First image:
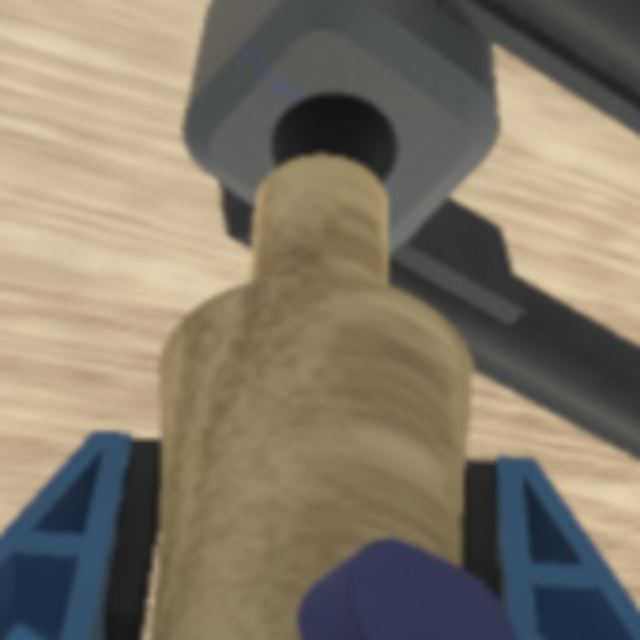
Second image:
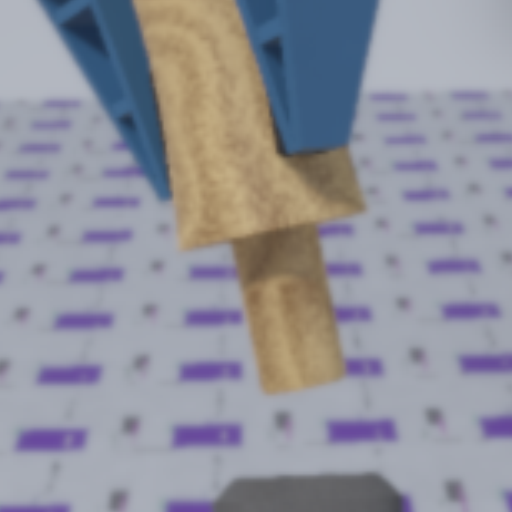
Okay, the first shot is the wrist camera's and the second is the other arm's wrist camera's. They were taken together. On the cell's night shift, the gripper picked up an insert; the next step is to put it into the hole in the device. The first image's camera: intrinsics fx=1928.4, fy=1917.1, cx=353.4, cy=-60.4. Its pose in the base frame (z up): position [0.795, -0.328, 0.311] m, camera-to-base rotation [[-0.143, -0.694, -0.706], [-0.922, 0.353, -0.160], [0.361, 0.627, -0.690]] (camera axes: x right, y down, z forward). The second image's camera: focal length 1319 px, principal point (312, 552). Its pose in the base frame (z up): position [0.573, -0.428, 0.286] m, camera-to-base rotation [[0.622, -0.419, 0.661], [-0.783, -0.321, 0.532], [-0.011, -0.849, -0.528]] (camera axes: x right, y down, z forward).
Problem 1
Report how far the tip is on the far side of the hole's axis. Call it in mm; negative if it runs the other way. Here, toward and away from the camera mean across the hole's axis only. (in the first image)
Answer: -1

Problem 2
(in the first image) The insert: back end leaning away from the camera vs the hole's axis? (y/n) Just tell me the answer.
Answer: yes

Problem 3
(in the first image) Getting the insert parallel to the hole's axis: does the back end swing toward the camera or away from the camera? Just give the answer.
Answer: toward
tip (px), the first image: (321, 201)
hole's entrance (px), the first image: (334, 147)
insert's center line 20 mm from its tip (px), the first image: (314, 414)
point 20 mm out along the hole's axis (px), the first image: (325, 292)
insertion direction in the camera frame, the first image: [0.02, -0.42, 0.91]
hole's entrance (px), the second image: (302, 475)
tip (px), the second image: (304, 385)
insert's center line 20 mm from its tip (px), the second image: (268, 206)
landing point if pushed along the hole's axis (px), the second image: (308, 475)
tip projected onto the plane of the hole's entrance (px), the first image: (326, 132)

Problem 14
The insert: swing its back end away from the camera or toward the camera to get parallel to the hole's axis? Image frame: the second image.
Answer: away

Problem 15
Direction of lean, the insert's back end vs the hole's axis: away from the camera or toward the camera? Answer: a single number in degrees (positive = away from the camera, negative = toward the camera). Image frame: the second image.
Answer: -9
